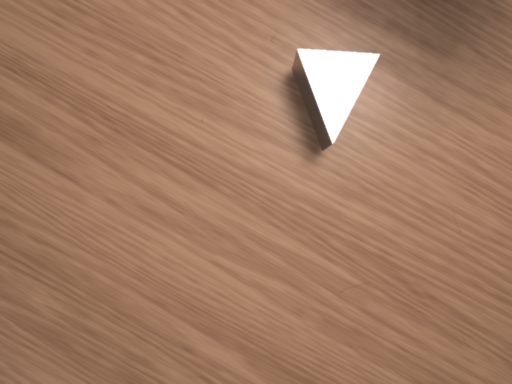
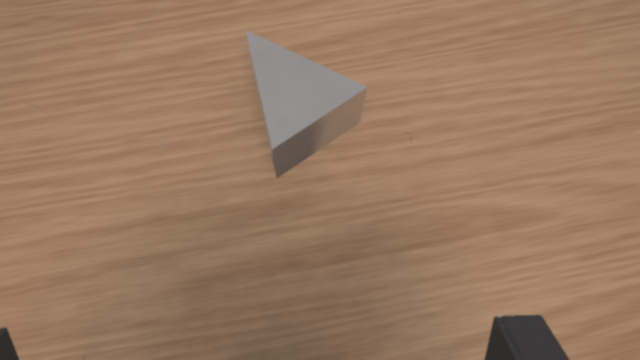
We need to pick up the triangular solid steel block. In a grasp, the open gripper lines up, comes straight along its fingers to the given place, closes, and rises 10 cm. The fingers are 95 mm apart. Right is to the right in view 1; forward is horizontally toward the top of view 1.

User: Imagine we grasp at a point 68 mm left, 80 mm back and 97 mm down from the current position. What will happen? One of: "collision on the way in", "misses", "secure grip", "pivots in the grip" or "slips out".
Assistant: slips out
